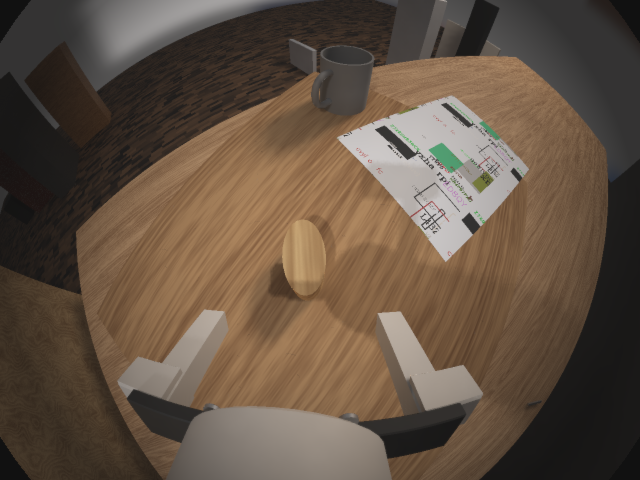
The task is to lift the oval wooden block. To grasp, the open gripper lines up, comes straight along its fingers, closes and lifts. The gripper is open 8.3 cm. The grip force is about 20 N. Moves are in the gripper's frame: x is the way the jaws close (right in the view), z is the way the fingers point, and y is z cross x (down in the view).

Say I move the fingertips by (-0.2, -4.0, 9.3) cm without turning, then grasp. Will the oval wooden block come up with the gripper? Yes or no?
No

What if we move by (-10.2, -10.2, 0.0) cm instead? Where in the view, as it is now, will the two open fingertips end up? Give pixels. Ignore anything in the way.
(89, 159) and (179, 133)

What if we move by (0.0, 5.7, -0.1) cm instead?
(244, 386) and (365, 388)
